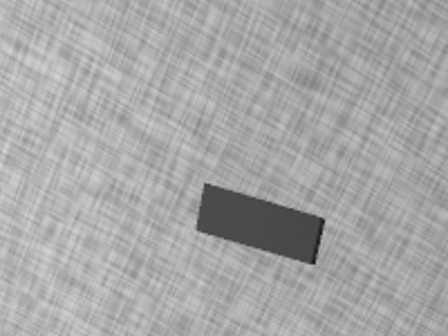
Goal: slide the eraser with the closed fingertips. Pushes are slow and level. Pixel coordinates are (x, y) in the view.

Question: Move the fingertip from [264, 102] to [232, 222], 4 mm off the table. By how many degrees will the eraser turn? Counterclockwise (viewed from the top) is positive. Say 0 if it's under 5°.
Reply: 43
